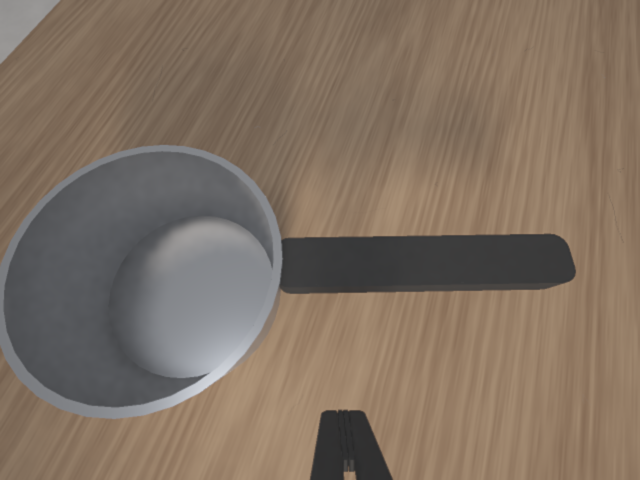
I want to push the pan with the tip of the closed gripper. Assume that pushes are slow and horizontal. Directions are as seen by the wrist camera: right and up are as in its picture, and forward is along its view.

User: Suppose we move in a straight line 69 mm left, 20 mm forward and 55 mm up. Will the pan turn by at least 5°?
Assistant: No

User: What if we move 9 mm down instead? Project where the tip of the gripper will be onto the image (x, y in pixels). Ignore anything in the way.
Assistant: (342, 439)

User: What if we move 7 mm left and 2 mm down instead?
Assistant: (325, 419)
